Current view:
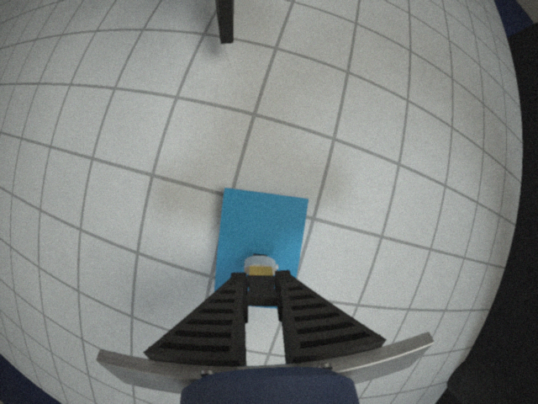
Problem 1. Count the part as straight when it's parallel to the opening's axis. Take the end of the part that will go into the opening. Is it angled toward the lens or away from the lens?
Toward the lens
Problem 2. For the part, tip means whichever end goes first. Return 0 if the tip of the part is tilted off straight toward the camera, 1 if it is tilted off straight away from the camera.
0
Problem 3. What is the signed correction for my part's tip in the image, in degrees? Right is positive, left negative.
-2°
